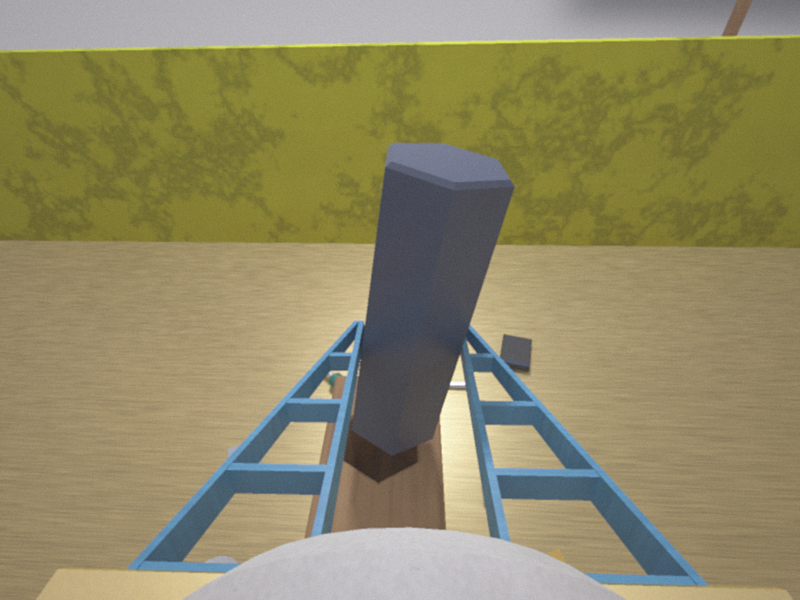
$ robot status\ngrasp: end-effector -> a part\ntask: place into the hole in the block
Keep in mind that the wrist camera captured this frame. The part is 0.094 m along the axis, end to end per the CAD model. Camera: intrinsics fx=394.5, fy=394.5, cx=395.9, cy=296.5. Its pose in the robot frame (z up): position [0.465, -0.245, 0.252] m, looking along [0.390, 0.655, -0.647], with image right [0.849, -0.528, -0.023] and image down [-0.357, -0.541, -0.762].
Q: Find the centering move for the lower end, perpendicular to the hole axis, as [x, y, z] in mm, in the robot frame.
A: [-4.2, 2.5, 0.0]

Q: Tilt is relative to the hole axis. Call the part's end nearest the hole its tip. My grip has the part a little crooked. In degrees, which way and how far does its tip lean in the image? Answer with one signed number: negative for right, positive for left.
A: 10°

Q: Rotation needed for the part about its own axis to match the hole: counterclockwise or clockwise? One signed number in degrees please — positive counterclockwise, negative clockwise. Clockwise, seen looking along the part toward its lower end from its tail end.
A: -1

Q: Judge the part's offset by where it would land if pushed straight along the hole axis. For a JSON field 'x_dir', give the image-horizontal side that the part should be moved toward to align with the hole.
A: left

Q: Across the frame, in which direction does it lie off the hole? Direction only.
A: right

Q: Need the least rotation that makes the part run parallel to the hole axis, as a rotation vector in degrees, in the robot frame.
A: [-1, -11, 0]

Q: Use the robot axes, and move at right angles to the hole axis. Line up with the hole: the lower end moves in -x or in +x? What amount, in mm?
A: 4.2 mm -x

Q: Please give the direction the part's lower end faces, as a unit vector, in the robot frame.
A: [-0.19, 0.01, -0.98]

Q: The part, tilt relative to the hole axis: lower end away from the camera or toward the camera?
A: toward

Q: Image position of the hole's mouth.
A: (381, 439)

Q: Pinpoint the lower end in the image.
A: (392, 417)

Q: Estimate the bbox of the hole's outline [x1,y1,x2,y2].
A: [342, 404, 418, 479]

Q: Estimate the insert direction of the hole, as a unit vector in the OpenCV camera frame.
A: [0.02, 0.76, 0.65]

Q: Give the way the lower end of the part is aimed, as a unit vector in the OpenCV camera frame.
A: [-0.14, 0.81, 0.57]

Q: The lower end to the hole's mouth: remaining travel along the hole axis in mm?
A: 15.1 mm

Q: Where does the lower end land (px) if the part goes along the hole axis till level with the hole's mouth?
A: (393, 438)

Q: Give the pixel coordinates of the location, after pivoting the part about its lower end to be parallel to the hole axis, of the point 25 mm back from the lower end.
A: (390, 373)
